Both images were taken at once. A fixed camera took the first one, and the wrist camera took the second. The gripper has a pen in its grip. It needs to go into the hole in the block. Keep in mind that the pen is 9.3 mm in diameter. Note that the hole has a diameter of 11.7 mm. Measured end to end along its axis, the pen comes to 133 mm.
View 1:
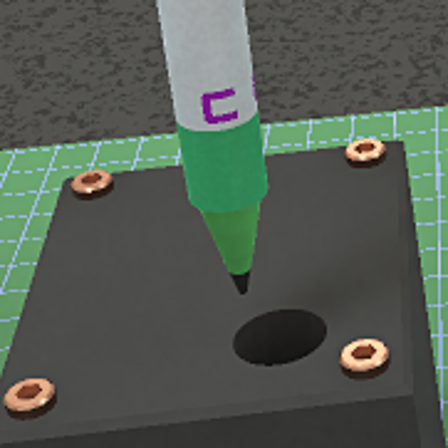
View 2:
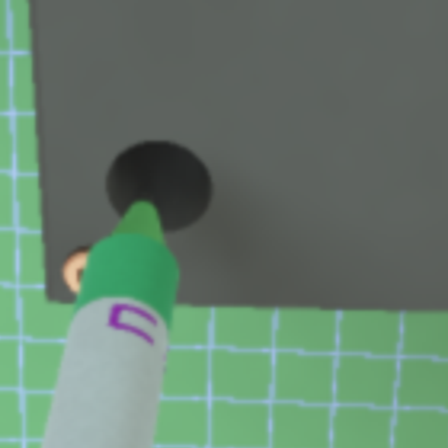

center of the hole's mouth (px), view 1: (279, 336)
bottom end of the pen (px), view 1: (243, 292)
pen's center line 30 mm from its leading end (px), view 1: (210, 71)
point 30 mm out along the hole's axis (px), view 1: (239, 124)
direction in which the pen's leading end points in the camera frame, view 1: [0.04, 0.88, 0.48]
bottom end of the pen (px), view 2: (146, 194)
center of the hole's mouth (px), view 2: (159, 187)
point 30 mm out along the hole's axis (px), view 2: (128, 342)
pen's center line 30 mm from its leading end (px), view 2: (112, 371)
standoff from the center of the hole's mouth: 0.007 m
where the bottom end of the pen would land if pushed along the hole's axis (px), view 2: (153, 161)
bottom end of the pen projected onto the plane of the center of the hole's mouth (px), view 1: (253, 342)
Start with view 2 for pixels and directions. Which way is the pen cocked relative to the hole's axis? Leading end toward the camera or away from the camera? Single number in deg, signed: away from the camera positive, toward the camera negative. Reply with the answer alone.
-3
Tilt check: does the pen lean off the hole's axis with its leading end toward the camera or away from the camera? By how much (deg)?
toward, 3°
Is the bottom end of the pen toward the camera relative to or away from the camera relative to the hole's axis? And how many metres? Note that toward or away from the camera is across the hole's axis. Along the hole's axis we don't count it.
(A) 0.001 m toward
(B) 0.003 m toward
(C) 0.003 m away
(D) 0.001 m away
B
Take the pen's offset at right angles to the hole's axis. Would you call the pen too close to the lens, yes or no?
Yes
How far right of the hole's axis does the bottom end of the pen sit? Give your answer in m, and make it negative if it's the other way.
-0.001
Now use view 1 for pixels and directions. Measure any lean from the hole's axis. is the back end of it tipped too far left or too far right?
right
